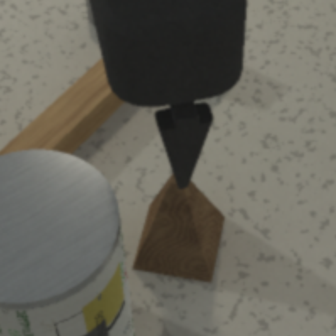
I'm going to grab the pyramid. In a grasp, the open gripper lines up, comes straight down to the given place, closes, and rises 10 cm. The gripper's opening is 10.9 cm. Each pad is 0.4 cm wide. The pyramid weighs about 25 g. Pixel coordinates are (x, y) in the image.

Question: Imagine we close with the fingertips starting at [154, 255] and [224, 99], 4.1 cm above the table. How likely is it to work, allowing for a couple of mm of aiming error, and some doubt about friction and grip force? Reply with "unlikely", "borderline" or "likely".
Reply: likely
